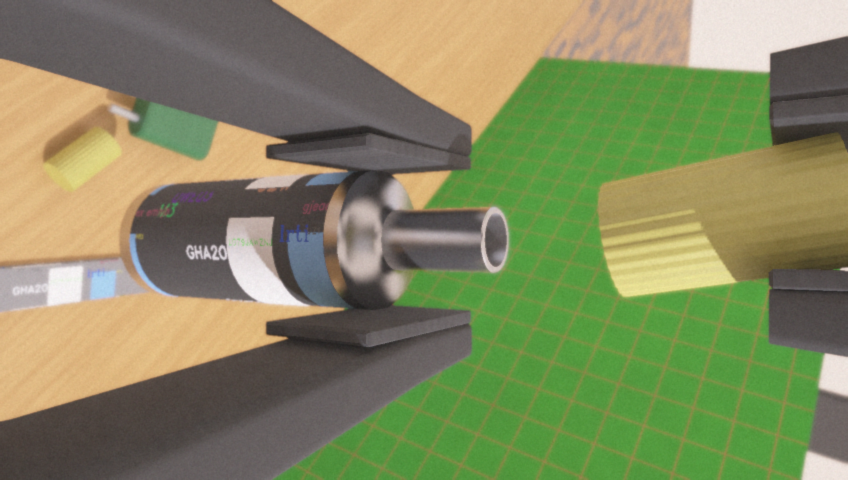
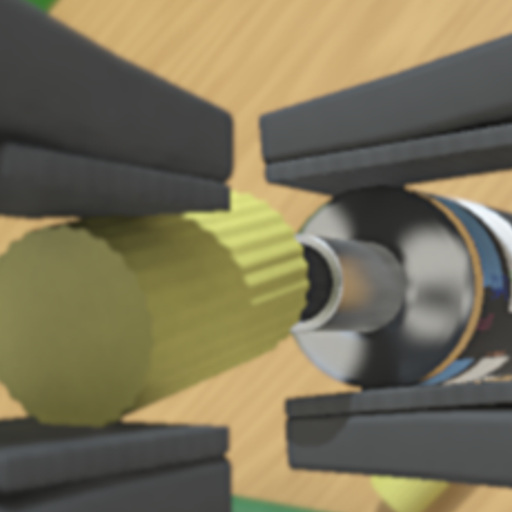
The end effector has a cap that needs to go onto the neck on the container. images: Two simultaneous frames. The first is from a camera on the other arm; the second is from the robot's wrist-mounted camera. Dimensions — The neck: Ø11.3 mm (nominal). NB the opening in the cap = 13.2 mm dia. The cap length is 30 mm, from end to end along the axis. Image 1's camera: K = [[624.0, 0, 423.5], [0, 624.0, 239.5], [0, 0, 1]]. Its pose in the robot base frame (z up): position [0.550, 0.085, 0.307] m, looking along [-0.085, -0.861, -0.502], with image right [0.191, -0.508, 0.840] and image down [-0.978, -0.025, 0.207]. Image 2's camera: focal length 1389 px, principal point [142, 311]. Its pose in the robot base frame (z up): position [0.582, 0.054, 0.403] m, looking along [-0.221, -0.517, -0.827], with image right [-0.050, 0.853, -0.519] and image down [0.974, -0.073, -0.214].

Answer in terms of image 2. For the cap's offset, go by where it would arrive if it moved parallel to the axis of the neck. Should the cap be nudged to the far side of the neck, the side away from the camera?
Yes
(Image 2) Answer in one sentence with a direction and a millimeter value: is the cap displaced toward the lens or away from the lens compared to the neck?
It is displaced 2.1 mm toward the lens.
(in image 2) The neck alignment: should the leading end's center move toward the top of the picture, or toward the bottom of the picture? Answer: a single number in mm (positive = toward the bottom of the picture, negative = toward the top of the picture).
+0.3
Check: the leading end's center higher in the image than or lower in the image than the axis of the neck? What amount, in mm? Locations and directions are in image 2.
0.3 mm higher
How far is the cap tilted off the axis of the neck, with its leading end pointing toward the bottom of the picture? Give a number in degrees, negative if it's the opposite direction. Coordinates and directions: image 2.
-10
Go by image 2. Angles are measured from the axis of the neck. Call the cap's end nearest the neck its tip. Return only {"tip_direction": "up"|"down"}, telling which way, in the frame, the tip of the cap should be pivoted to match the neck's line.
{"tip_direction": "down"}
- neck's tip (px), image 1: [496, 239]
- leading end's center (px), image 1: [615, 239]
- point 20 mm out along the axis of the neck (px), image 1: [616, 239]
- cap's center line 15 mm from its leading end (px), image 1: [724, 220]
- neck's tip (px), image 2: [296, 283]
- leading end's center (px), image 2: [229, 276]
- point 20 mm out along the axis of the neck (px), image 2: [212, 278]
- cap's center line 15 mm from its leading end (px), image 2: [153, 300]
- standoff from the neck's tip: 20.4 mm
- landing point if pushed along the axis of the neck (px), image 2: [313, 281]
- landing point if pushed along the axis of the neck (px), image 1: [491, 239]
